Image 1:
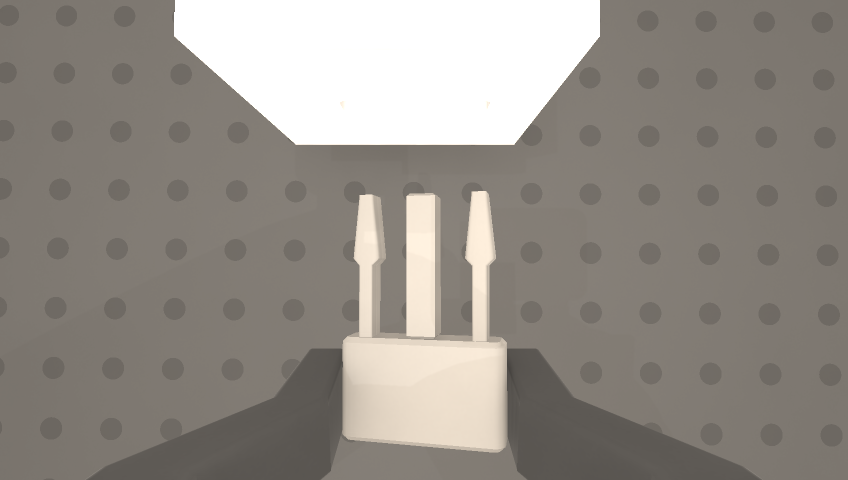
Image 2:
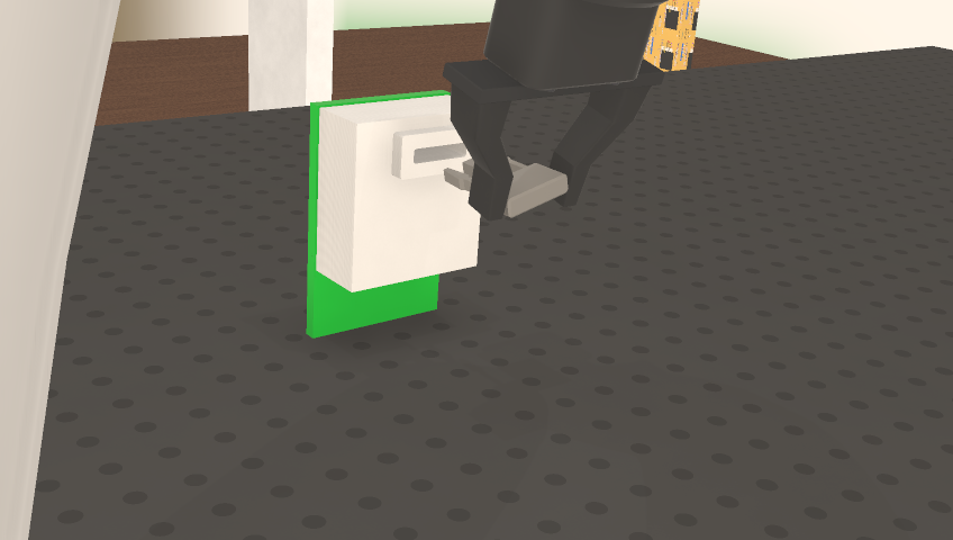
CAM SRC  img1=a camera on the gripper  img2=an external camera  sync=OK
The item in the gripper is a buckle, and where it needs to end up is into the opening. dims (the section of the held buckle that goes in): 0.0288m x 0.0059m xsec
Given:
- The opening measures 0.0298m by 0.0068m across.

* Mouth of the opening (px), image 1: (415, 106)
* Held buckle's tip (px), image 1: (424, 194)
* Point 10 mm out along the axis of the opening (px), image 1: (414, 155)
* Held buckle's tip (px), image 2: (467, 165)
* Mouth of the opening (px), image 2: (440, 152)
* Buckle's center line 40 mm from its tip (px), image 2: (525, 190)
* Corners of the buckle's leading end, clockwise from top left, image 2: (443, 169), (489, 150), (490, 162), (445, 181)
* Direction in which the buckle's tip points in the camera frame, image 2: [-0.61, -0.32, 0.72]
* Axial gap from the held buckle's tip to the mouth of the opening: 18 mm
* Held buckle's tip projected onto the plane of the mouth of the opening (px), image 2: (443, 155)
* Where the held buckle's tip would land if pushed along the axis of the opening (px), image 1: (424, 108)

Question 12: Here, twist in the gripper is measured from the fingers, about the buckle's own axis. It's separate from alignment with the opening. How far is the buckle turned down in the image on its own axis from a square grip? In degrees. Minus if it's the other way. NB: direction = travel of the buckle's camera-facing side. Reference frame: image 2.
13

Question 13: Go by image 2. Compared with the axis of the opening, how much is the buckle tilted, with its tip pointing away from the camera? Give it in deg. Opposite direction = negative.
0

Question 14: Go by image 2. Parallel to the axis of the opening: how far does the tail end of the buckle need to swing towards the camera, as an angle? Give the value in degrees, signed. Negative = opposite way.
0

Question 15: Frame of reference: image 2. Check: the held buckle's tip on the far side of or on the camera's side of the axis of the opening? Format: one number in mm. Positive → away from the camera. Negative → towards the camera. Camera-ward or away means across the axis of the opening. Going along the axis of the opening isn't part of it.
2

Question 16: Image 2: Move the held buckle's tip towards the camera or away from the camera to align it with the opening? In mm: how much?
Towards, 2 mm

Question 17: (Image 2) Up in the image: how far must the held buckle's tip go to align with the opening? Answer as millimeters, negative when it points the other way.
1

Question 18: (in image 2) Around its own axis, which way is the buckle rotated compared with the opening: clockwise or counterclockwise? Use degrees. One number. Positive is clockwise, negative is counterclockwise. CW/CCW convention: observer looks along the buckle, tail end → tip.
-13

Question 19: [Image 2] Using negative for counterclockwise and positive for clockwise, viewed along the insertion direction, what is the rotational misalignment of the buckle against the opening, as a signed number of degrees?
-13°
